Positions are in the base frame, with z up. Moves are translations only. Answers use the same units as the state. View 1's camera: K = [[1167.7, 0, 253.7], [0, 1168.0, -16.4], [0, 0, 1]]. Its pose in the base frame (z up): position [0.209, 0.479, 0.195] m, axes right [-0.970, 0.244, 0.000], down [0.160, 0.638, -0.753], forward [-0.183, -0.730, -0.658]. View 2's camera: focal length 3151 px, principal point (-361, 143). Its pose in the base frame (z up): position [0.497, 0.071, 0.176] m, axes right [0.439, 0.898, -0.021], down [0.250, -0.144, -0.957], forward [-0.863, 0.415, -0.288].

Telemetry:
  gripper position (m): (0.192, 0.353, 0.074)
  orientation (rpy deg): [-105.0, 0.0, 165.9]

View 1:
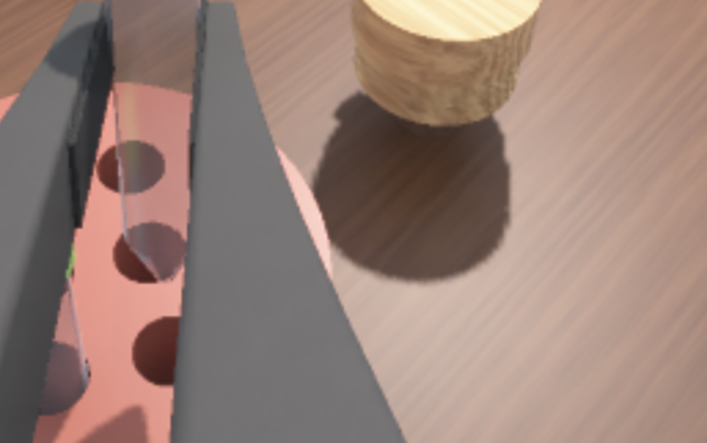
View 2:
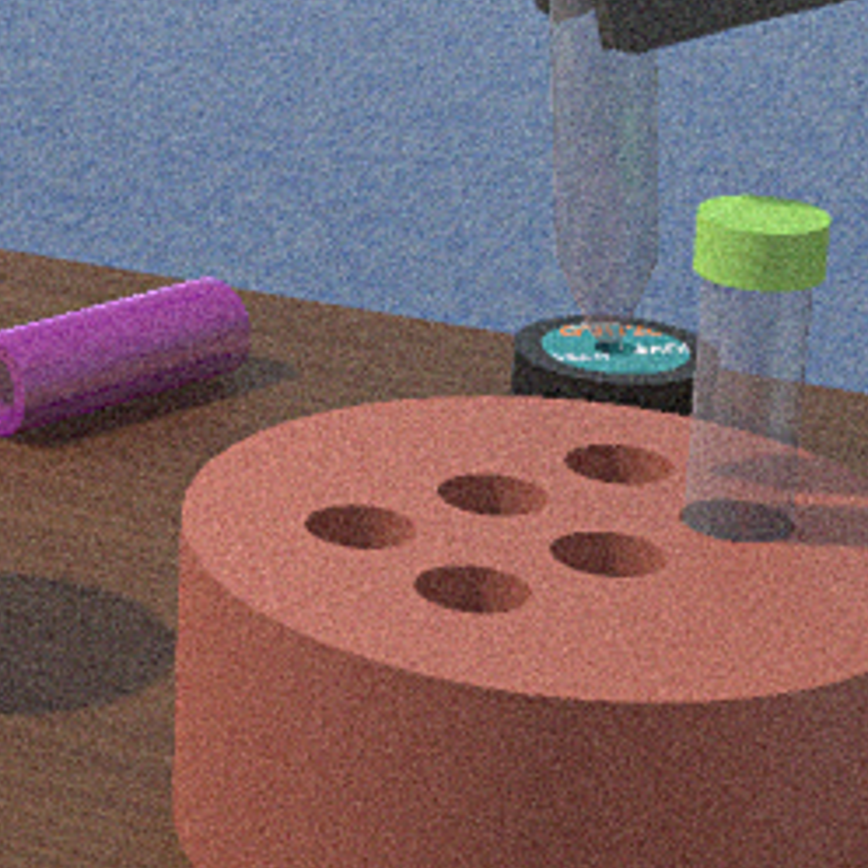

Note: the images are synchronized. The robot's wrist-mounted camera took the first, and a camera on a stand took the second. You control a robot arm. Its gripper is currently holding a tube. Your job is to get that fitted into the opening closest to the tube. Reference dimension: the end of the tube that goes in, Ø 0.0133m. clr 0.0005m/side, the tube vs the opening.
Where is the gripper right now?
(0.192, 0.353, 0.074)
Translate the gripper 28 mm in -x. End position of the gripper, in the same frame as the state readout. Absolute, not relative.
(0.164, 0.353, 0.074)
